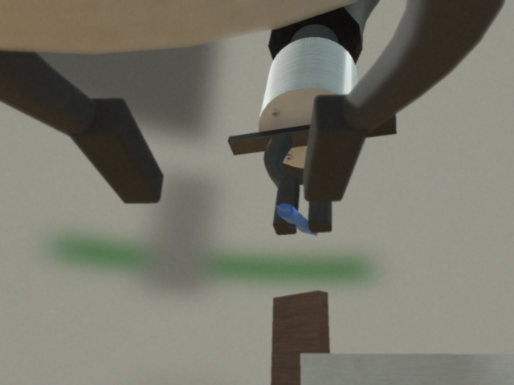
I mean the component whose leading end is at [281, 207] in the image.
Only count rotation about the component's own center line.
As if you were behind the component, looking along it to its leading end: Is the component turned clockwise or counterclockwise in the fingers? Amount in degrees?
18.0° counterclockwise
